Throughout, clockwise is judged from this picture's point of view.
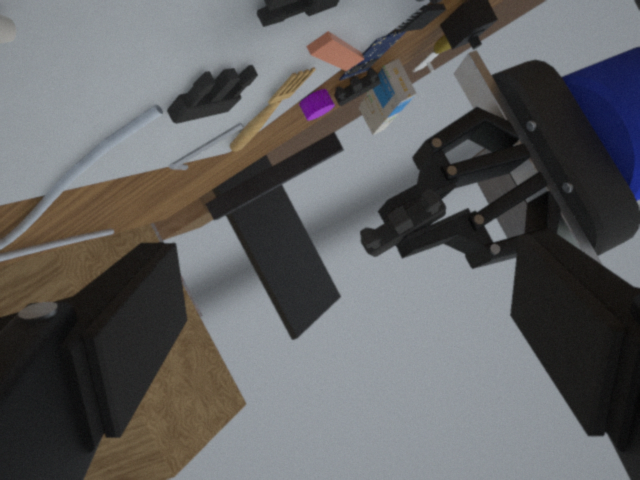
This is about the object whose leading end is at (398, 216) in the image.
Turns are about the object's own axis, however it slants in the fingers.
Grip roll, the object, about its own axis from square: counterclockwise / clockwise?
Counterclockwise
